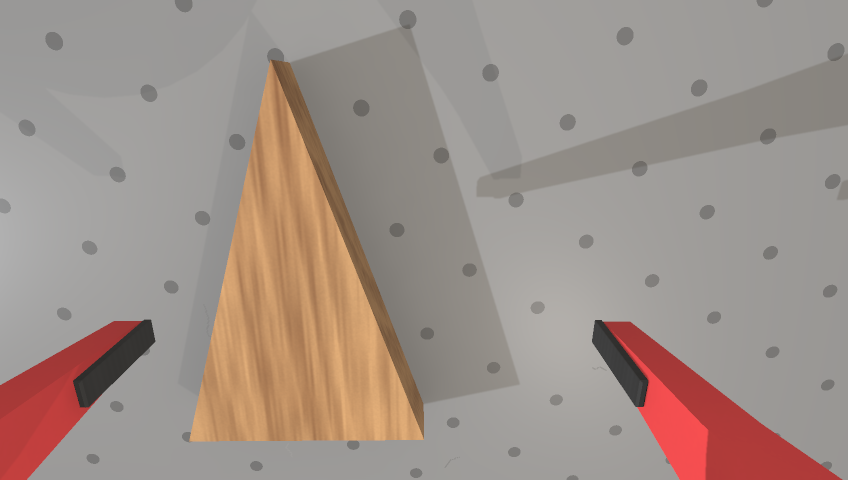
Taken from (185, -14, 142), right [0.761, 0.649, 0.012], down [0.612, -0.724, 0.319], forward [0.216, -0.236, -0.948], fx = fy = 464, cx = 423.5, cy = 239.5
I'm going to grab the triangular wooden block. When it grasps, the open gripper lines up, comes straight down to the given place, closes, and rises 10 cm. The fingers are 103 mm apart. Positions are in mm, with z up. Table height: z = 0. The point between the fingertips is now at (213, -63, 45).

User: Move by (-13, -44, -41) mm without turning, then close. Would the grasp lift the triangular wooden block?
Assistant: Yes.
